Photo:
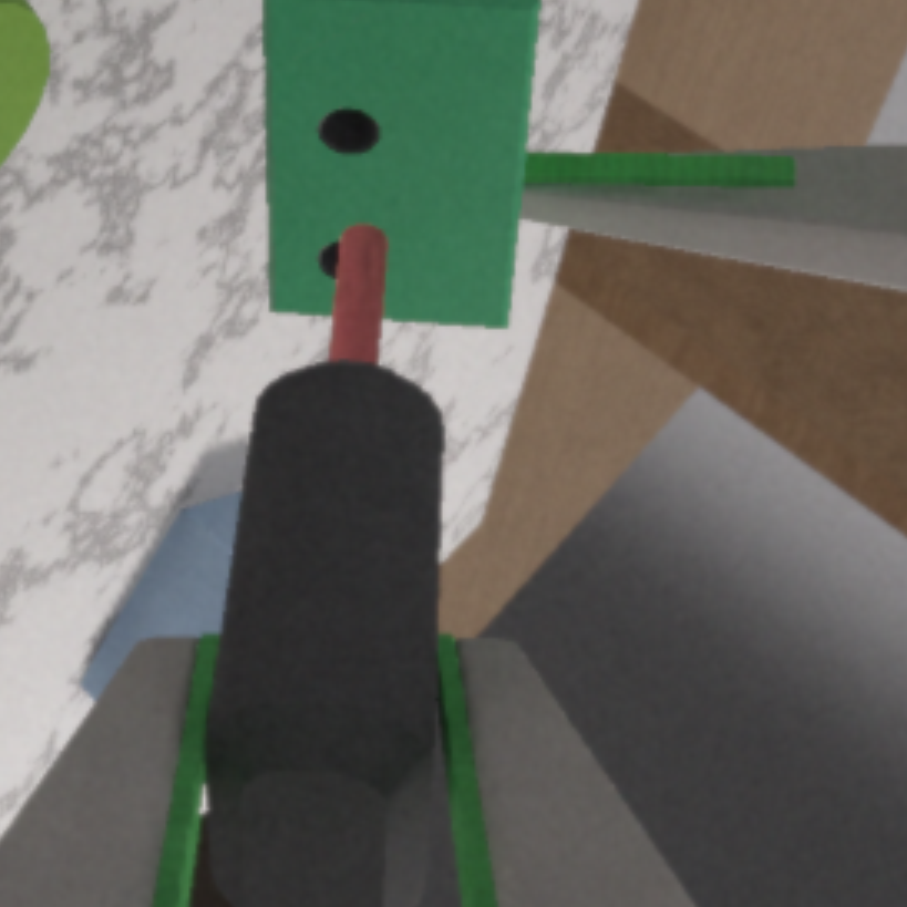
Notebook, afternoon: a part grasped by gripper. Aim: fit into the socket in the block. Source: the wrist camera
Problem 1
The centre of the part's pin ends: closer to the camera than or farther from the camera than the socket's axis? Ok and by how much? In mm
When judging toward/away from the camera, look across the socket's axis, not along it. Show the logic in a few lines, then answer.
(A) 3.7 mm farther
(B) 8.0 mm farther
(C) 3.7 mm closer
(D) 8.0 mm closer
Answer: Tip at (363, 307), socket at (348, 198)
Gap along the axis ≈ 17.8 mm
Pushed straight in, it lands at (375, 176)
Its miss has a component of 25.4 px closer to the camera
Scale that way ≈ 6.9 px/mm
Offset = 25.4 / 6.9 = 3.7 mm
Answer: C
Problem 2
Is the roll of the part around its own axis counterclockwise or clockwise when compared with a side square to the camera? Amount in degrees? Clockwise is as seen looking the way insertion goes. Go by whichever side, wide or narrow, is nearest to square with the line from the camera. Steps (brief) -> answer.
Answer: Across its tip, its midline runs from (341, 306) to (385, 309)
Square to the camera, that would run from (341, 305) to (384, 309)
So it's rolled about 2° counterclockwise
Answer: Counterclockwise, 2°
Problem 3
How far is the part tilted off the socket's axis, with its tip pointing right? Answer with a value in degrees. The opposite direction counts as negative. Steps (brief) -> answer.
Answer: Tip at (363, 307)
50 mm back along its center line: (315, 848)
If it were straight, that would be at (311, 848)
The difference has a component of 3.6 px right
At about 14.12 px/mm, that's 3.6 / 14.12 = 0.3 mm
Its tail end leans asin(0.3 / 50) = 0° that way
Answer: 0
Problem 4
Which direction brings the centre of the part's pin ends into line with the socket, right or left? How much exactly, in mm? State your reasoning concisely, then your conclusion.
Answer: Tip at (363, 307), socket at (348, 198)
Gap along the axis ≈ 17.8 mm
Pushed straight in, it lands at (375, 176)
Its miss has a component of 25.0 px right
Scale that way ≈ 9.57 px/mm
Offset = 25.0 / 9.57 = 2.6 mm
Answer: Left, 2.6 mm
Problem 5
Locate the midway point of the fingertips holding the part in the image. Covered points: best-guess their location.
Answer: (327, 658)
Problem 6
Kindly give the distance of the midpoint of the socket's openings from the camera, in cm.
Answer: 17.9 cm
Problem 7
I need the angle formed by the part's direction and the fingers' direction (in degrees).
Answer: 35°
